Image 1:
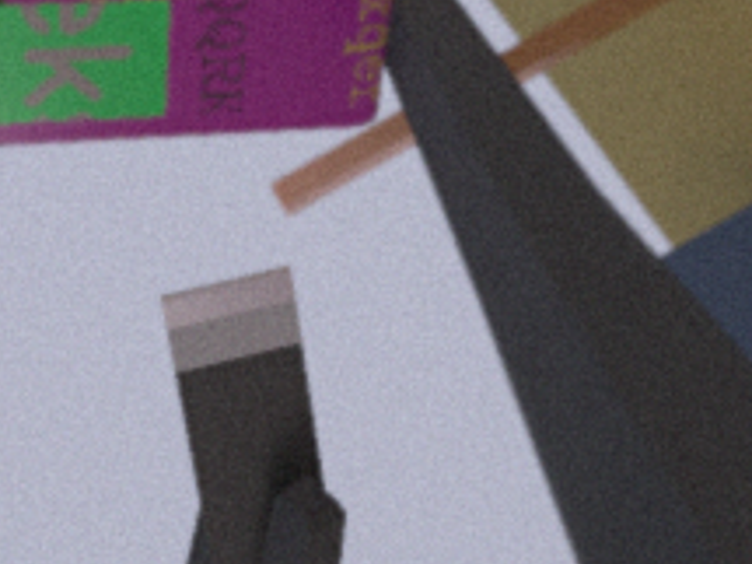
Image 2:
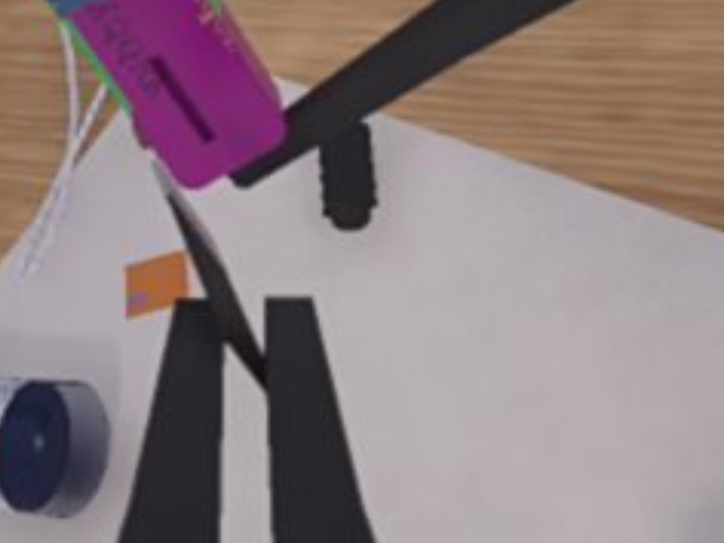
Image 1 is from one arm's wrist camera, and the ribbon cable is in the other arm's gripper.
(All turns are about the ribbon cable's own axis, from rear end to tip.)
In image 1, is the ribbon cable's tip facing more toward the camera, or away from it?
Toward

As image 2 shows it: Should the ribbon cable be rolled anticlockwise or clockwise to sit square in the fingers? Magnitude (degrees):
29° clockwise
